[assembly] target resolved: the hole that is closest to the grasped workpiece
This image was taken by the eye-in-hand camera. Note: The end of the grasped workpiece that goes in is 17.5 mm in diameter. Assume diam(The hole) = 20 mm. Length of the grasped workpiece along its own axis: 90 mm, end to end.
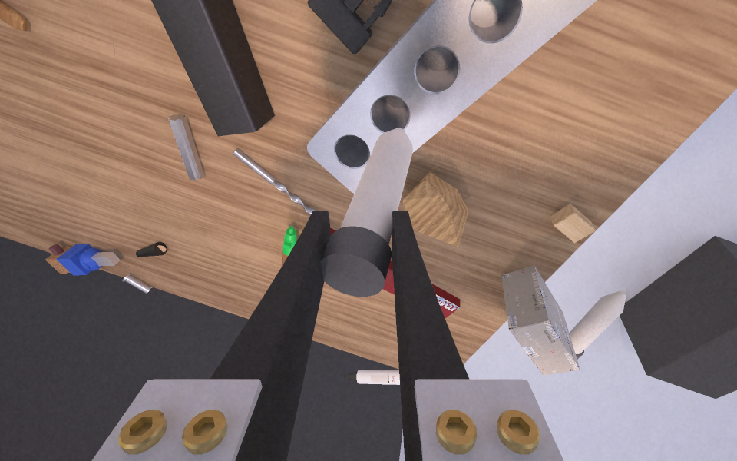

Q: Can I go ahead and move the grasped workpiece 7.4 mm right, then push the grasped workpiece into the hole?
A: No. That move goes the wrong way. Swing the grasped workpiece's back end 6° closer to the camera, pivoting on its tip. Shift the grasped workpiece 7.4 mm left. Then guide it straight in.

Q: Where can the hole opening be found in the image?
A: (390, 115)

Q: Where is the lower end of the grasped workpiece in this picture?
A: (399, 131)

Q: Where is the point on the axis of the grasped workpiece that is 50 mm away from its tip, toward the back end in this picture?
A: (378, 195)

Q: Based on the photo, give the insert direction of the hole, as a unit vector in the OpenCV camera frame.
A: [0.18, -0.62, 0.77]

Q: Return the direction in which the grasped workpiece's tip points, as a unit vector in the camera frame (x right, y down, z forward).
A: [0.21, -0.69, 0.69]

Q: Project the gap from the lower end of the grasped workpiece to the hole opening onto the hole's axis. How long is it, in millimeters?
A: 14.7 mm

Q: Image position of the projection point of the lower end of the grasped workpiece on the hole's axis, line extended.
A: (385, 126)

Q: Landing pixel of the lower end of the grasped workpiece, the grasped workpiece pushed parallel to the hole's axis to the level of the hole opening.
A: (403, 120)
